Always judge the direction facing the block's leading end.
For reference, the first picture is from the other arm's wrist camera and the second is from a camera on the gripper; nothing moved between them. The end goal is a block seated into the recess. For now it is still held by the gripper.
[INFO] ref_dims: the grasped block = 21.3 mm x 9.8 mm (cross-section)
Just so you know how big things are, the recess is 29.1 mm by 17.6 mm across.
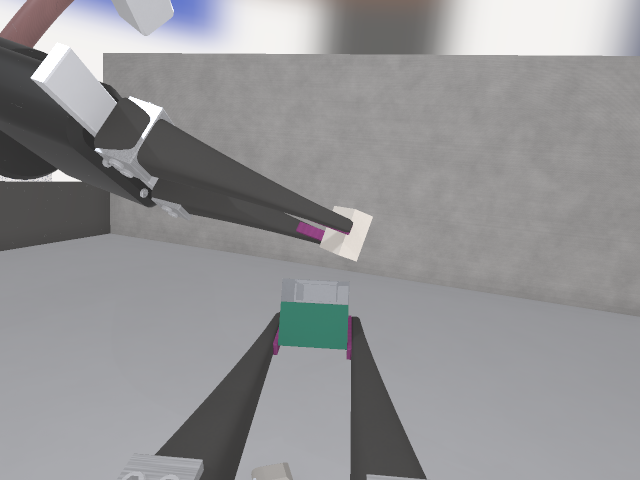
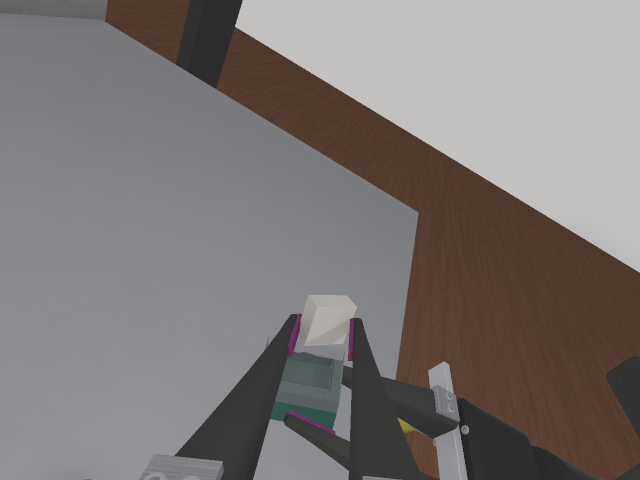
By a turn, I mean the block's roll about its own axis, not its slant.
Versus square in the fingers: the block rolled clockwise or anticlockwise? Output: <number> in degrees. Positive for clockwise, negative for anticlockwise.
31.8
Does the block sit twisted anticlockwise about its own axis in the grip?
no
